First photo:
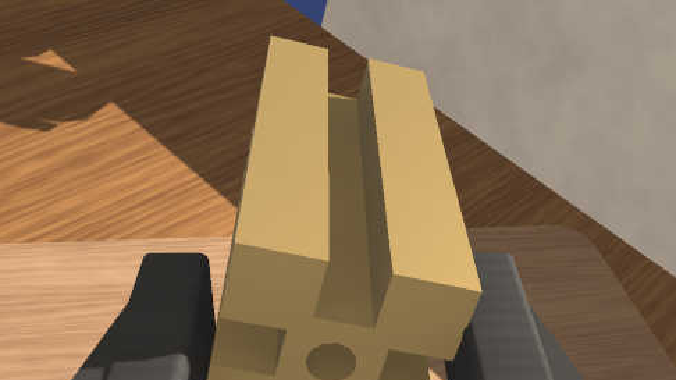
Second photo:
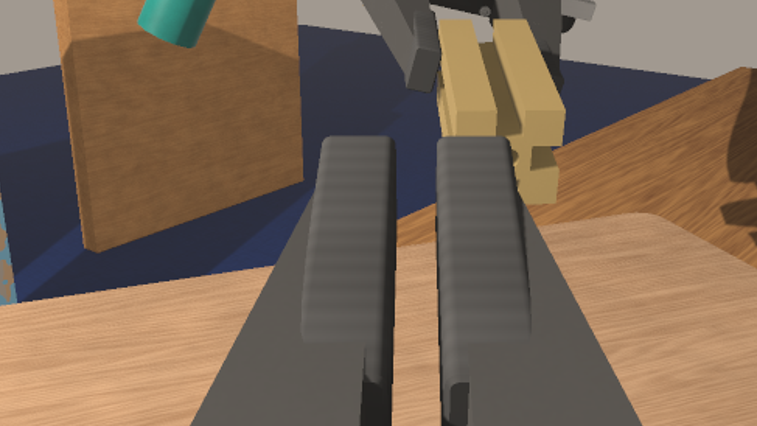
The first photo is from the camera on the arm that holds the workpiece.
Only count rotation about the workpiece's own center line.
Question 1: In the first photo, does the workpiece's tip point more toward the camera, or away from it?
away
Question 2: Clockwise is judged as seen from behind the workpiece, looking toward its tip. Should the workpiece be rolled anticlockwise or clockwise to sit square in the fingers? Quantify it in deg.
anticlockwise, 13°
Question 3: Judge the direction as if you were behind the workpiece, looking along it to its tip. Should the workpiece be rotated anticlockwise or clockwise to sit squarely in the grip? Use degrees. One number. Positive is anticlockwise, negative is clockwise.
+13
